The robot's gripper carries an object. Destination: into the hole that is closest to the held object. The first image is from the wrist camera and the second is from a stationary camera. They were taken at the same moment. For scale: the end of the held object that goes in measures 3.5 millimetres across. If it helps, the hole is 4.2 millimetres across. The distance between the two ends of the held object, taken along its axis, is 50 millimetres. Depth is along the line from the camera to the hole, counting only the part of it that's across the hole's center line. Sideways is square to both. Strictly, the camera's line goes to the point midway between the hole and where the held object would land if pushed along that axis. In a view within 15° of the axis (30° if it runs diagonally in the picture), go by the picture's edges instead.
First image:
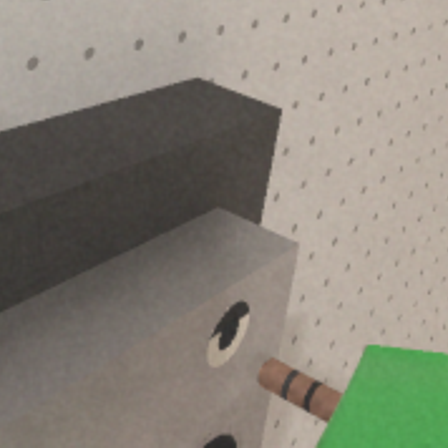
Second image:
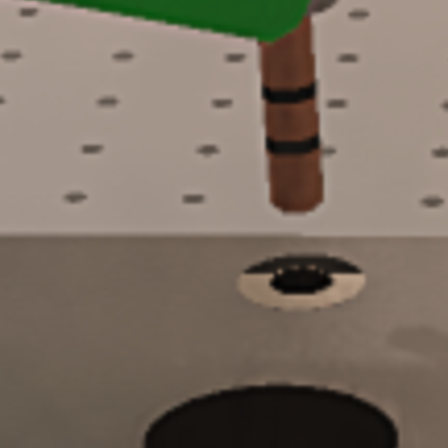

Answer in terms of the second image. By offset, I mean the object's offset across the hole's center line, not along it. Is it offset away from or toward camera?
Toward
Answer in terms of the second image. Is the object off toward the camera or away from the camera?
toward the camera
